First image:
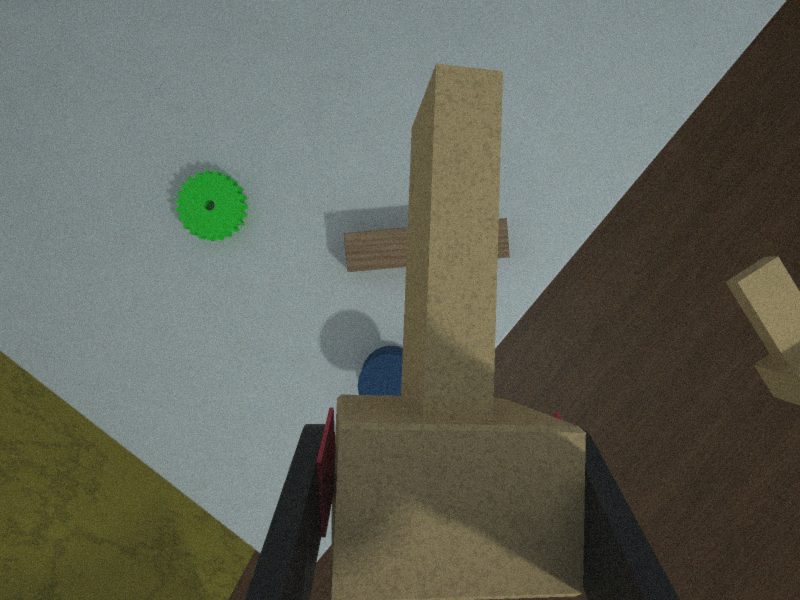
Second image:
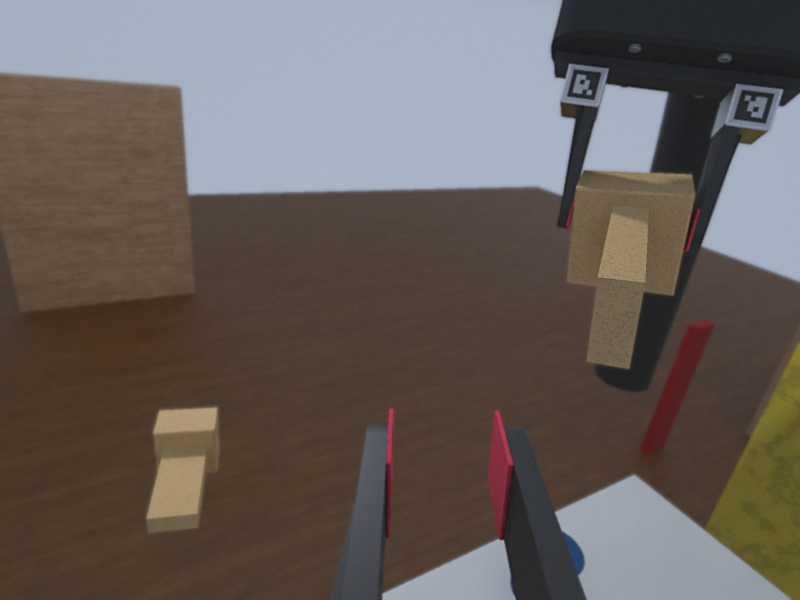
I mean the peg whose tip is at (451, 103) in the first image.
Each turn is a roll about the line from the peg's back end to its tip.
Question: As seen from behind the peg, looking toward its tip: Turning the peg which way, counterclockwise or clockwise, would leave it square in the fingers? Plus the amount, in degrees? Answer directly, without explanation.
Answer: 8° counterclockwise

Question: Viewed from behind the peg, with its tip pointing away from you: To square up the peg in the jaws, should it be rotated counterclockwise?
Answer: yes

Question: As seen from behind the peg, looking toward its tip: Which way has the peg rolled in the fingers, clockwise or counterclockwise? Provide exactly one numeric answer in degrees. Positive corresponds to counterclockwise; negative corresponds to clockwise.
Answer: -8

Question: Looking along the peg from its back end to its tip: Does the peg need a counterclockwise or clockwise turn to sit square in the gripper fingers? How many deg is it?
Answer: 8° counterclockwise
